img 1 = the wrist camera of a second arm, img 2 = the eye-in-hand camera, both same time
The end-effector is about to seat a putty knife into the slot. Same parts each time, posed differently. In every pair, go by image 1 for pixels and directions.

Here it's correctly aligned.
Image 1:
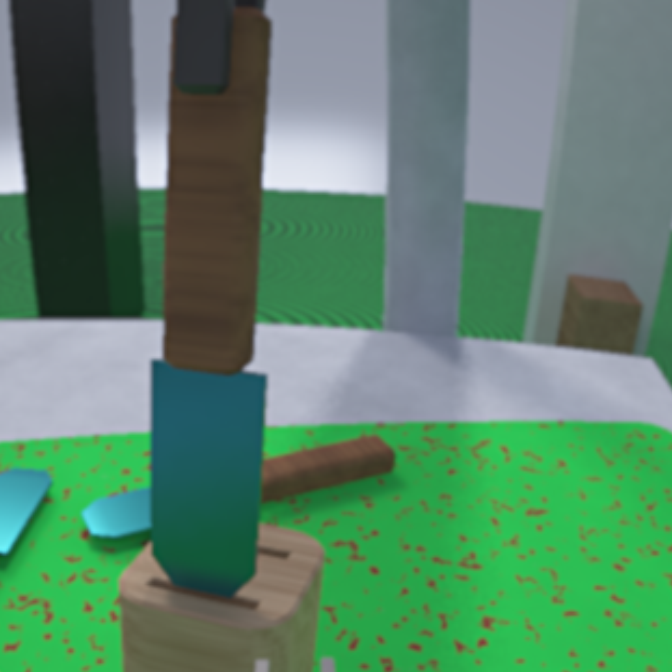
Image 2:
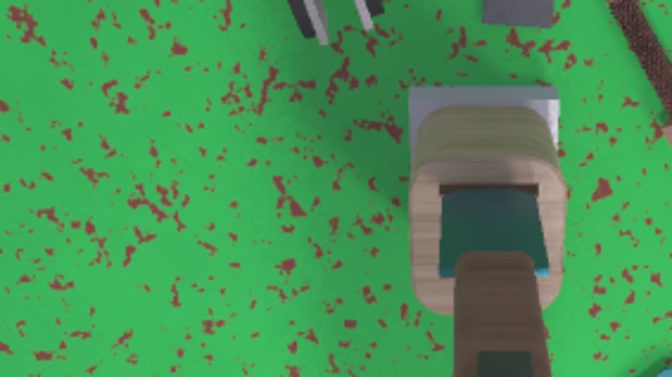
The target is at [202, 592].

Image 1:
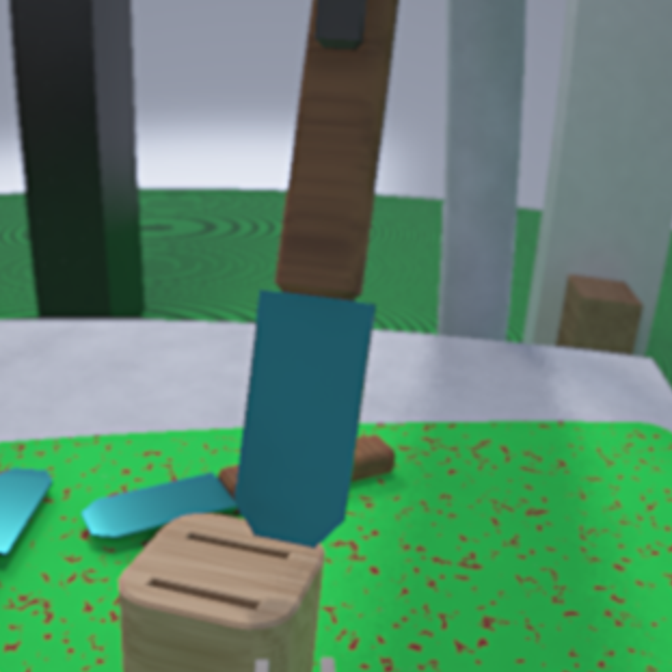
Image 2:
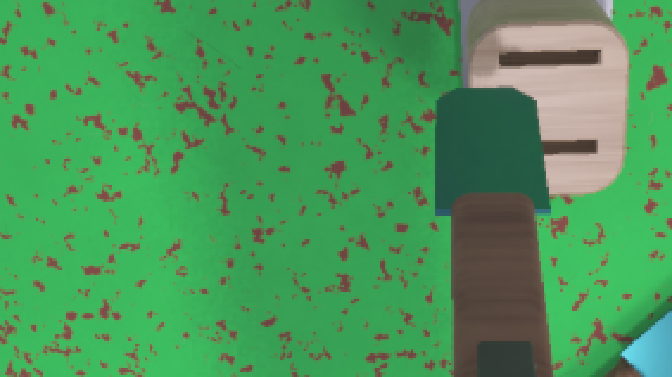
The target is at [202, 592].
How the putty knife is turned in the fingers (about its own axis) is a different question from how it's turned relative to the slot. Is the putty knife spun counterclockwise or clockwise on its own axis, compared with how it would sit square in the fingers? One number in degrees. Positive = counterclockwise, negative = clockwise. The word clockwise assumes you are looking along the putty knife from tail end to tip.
0
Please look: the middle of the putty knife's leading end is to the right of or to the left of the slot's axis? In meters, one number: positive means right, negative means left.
+0.020
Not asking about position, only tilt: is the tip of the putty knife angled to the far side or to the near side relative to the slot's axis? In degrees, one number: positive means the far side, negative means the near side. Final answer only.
-14
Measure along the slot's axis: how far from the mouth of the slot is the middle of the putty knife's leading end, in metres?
0.017 m

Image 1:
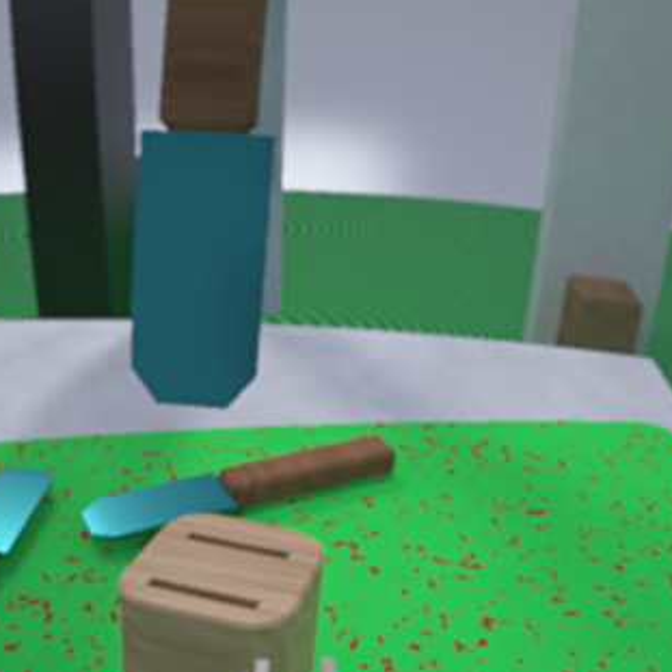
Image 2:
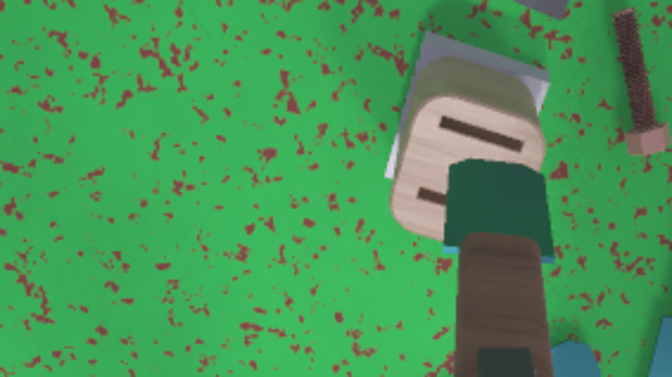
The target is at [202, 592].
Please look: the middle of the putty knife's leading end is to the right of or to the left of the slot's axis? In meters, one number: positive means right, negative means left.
-0.003
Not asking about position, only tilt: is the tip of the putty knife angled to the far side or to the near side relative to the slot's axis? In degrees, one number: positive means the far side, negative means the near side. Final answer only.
-4
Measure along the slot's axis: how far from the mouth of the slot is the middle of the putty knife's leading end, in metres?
0.053 m

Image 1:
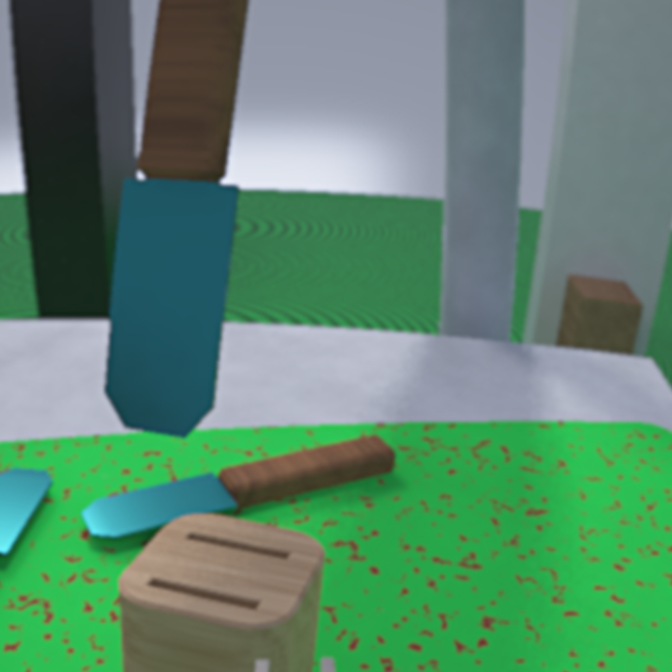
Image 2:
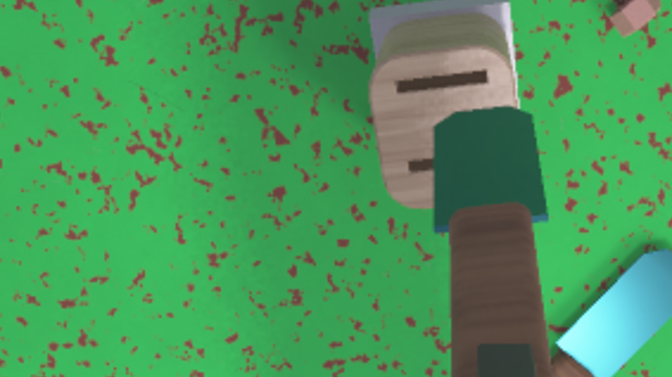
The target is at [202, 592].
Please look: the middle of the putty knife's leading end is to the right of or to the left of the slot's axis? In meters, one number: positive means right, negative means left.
-0.012
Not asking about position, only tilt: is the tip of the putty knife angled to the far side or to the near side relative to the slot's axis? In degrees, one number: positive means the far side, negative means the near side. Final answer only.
-10
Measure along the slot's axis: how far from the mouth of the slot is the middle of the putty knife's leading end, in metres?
0.042 m
